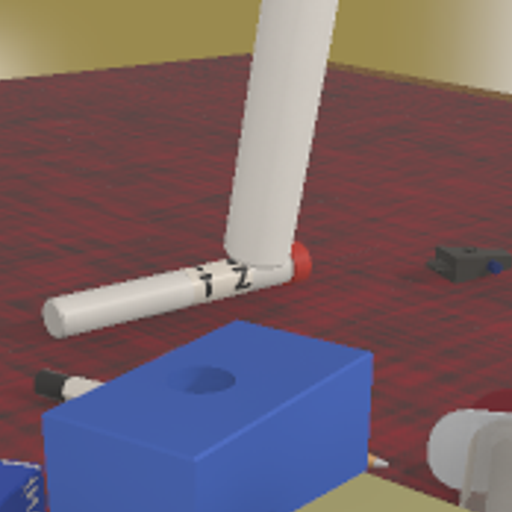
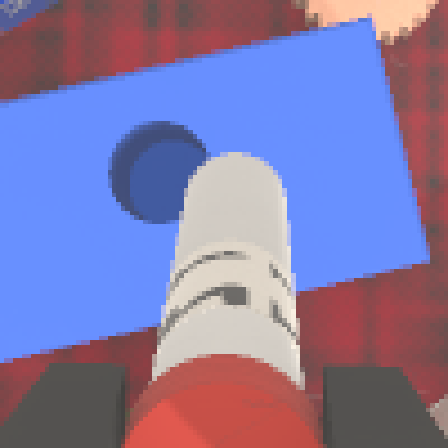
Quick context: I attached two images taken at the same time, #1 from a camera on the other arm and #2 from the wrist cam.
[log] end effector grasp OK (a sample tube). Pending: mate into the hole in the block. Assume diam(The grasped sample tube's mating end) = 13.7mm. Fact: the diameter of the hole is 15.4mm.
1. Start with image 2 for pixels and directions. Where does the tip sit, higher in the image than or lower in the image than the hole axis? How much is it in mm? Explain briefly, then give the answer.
Tip at (235, 201), hole at (159, 172)
Gap along the axis ≈ 26.3 mm
Pushed straight in, it lands at (236, 206)
Its miss has a component of 33.9 px down in the image
Scale that way ≈ 6.68 px/mm
Offset = 33.9 / 6.68 = 5.1 mm
Answer: Lower, 5.1 mm
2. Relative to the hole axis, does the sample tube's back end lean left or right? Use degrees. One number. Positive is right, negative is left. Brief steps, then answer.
Tip at (235, 201)
50 mm back along its center line: (231, 290)
If it were straight, that would be at (232, 189)
The difference has a component of 1.5 px left
At about 9.08 px/mm, that's 1.5 / 9.08 = 0.2 mm
Its back end leans asin(0.2 / 50) = 0° that way
Answer: 0
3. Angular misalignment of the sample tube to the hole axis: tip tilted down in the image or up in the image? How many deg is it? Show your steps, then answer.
Tip at (235, 201)
50 mm back along its center line: (231, 290)
If it were straight, that would be at (232, 189)
The difference has a component of 100.9 px down in the image
At about 9.11 px/mm, that's 100.9 / 9.11 = 11.1 mm
Its back end leans asin(11.1 / 50) = 13° that way, so its tip points up in the image
Answer: Up, 13°
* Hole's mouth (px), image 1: (200, 379)
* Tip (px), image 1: (256, 254)
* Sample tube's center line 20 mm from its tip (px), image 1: (272, 163)
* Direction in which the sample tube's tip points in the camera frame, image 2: [-0.01, -0.14, 0.99]
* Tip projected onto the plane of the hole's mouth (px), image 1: (255, 373)
